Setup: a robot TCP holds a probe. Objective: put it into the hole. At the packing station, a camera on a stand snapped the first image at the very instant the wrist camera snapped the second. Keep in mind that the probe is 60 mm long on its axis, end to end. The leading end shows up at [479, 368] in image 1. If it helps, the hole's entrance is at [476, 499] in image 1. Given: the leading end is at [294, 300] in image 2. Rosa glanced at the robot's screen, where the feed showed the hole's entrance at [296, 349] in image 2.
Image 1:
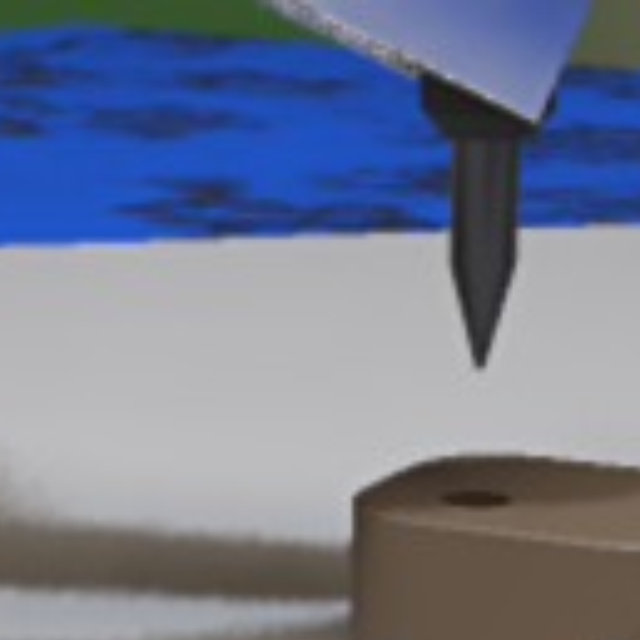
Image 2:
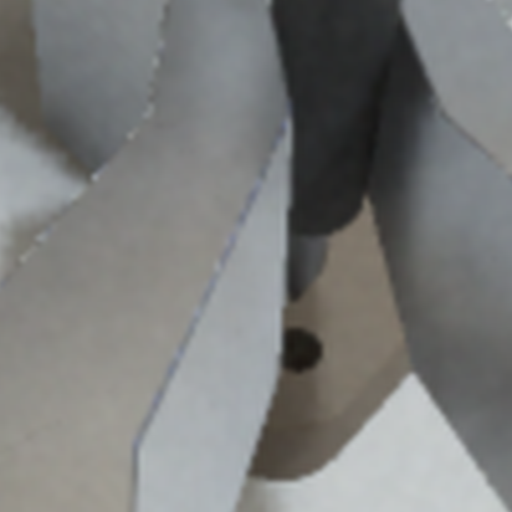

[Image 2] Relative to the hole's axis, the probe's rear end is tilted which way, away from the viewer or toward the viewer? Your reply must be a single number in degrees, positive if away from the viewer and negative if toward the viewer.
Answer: 0
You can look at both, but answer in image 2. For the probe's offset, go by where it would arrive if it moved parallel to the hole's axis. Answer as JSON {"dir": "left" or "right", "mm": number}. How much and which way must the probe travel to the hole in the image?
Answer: {"dir": "right", "mm": 1.2}
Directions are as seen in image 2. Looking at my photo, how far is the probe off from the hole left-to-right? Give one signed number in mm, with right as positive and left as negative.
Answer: -1.2 mm
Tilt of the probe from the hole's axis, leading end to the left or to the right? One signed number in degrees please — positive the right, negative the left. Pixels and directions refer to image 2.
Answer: 0
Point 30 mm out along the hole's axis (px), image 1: [488, 111]
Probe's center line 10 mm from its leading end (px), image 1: [483, 239]
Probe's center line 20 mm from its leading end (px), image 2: [310, 189]
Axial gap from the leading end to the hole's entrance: 10.3 mm
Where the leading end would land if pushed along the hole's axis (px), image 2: [286, 347]
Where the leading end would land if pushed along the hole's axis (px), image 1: [475, 496]
